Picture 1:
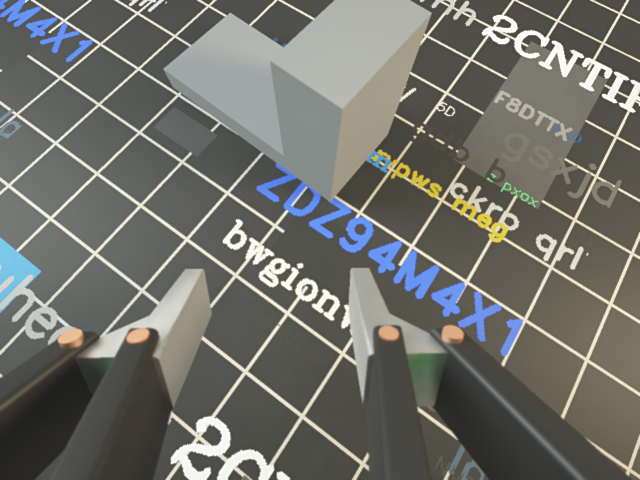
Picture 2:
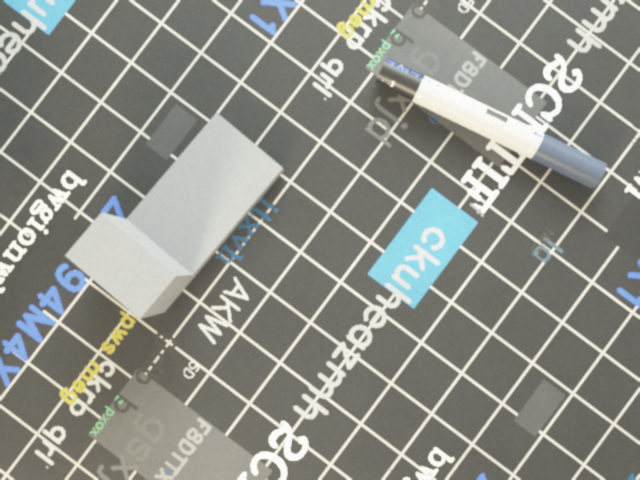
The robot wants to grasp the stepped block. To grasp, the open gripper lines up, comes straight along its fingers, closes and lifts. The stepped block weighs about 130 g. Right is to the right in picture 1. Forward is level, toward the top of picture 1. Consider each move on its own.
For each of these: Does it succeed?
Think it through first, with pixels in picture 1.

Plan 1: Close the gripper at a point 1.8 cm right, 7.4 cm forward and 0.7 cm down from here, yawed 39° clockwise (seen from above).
Open fingertips: [287, 89] and [375, 149]
Their height above the table: 3.2 cm
Way in: clear.
The fingers overlap it by 3.5 cm from their tips.
Width at the pads: 2.8 cm
Once gripped, the pads press on it head-on.
Weight: about 130 g
Center of mass: [309, 99]
The pads can hold that.
Answer: Yes.

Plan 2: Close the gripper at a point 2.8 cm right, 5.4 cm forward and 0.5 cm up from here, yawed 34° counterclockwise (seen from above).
Open fingertips: [306, 176] and [408, 115]
Their height above the table: 4.4 cm
Way in: clear.
The fingers overlap it by 0.6 cm from their tips.
They meet a corner or a slope.
That's too steep for friction to hold.
Answer: No.

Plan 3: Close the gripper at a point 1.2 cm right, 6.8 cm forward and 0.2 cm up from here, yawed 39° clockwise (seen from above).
Open fingertips: [269, 85] and [364, 150]
Their height above the table: 4.1 cm
Way in: clear.
The fingers overlap it by 2.2 cm from their tips.
Width at the pads: 2.7 cm
Once gripped, the pads press on it head-on.
Weight: about 130 g
Center of mass: [309, 99]
The pads can hold that.
Answer: Yes.
